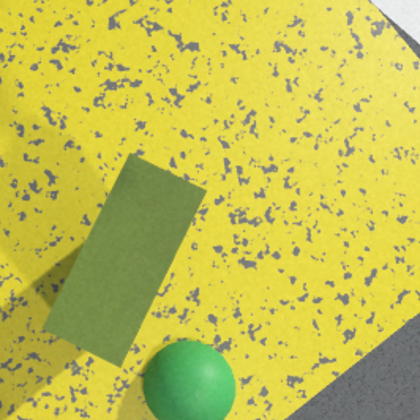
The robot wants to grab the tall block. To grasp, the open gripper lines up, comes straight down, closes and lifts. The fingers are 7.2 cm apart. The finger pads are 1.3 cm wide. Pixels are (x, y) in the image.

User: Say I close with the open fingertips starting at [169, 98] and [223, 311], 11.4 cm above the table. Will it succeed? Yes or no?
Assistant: No
